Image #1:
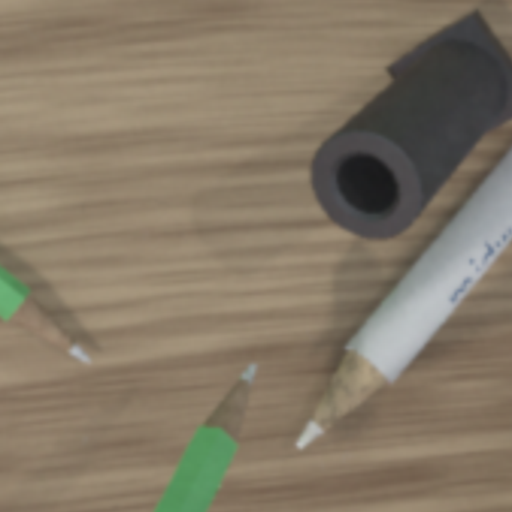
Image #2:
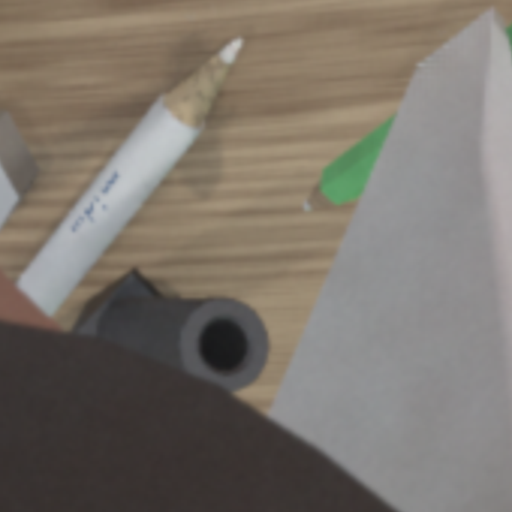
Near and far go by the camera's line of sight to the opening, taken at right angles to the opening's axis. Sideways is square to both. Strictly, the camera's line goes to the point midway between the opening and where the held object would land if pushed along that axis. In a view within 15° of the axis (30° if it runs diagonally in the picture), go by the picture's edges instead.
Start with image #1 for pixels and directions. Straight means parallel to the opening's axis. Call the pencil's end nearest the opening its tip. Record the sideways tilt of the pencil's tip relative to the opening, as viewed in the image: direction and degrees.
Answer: Left, 11°

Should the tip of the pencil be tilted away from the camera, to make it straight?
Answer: Yes

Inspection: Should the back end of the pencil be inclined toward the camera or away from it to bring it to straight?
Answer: The back end should be inclined 3° toward the camera.

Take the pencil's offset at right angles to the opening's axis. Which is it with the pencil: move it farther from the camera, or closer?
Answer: Move it closer to the camera, 30.0 mm.
